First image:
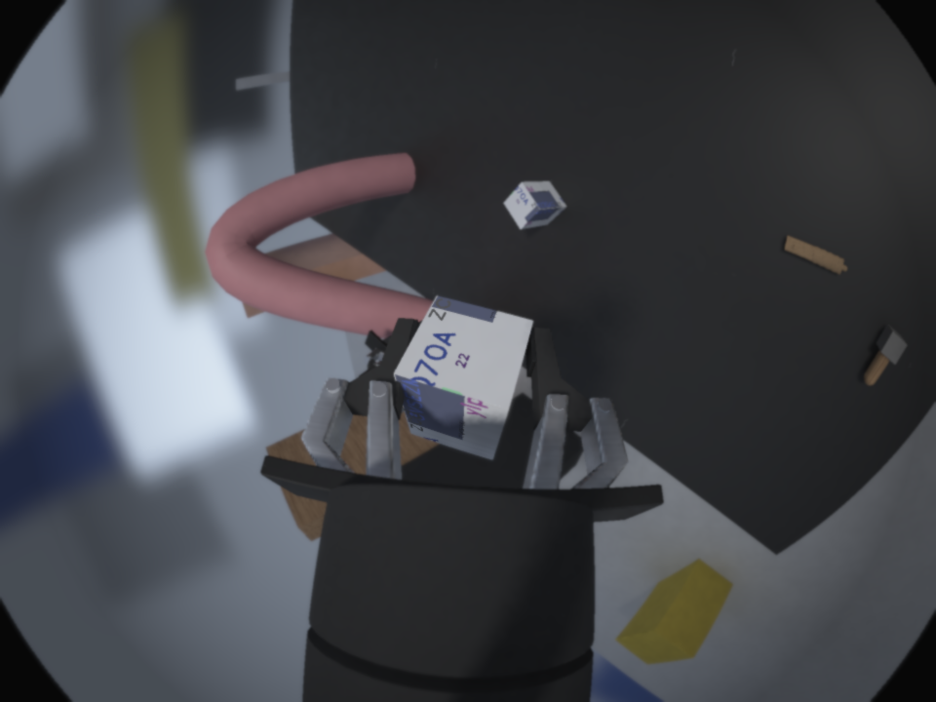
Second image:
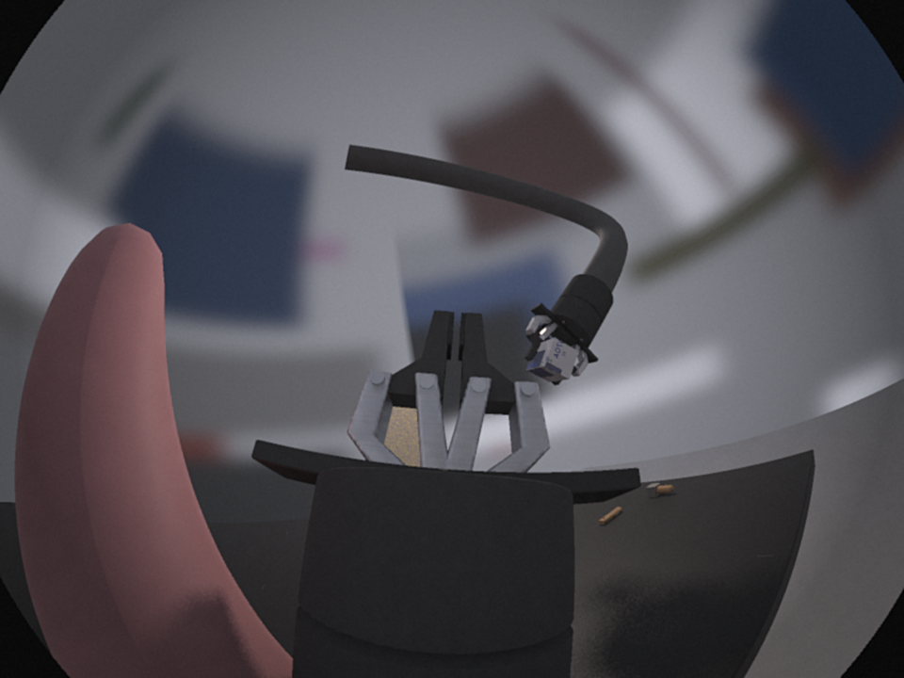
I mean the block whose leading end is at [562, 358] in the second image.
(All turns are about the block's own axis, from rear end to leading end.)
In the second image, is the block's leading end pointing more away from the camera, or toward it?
toward
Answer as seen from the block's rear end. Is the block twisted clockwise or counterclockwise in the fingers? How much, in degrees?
14° clockwise
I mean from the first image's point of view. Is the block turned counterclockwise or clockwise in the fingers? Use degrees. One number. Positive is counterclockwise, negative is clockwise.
-14
